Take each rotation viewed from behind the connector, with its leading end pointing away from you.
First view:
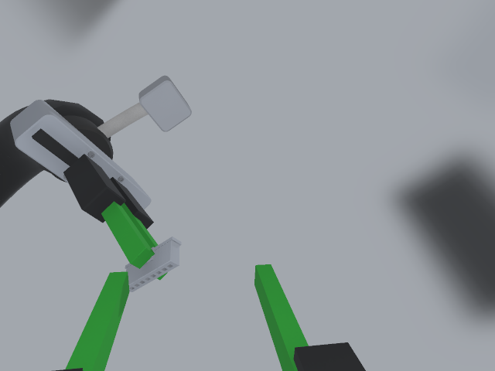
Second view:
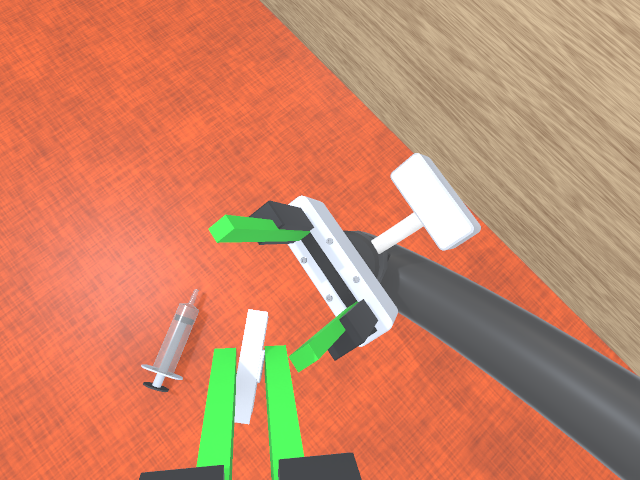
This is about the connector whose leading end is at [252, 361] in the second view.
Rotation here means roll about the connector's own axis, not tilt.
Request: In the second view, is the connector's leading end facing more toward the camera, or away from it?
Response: Away

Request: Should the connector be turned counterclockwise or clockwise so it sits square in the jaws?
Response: Counterclockwise

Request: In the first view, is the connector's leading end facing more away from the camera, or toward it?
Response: Toward

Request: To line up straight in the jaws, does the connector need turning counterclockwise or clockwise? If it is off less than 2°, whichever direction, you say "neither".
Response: Counterclockwise
